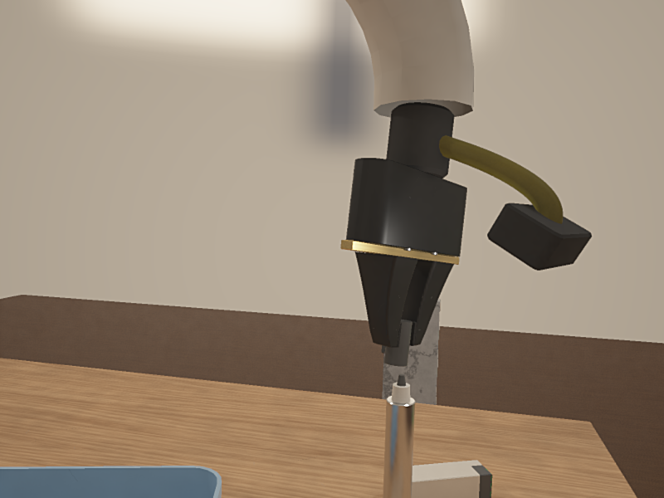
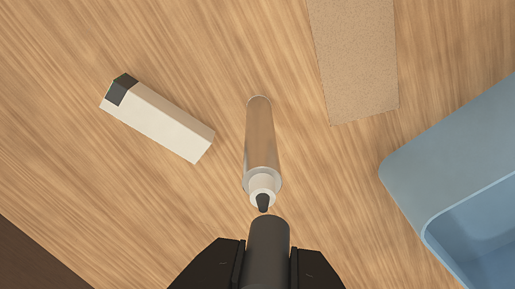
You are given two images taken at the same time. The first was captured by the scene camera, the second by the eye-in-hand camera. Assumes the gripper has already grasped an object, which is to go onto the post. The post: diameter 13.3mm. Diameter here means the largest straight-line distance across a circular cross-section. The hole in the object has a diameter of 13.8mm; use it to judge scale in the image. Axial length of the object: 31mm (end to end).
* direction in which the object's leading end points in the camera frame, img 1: [-0.11, 0.99, -0.02]
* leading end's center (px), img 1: x=395, y=363
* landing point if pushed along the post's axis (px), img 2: x=269, y=216
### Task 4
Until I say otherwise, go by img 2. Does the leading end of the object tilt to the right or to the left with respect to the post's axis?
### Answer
right
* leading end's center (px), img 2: x=270, y=228
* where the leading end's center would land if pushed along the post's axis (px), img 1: x=395, y=374
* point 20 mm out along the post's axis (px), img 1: x=402, y=346
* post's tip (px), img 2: x=263, y=209
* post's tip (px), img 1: x=401, y=374
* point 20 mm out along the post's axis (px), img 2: x=264, y=246
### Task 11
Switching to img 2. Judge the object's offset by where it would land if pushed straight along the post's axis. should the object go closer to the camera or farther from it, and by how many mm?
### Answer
closer to the camera, 4 mm
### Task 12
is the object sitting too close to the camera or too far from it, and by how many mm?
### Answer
too far from the camera, 4 mm
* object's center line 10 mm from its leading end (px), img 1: x=397, y=349
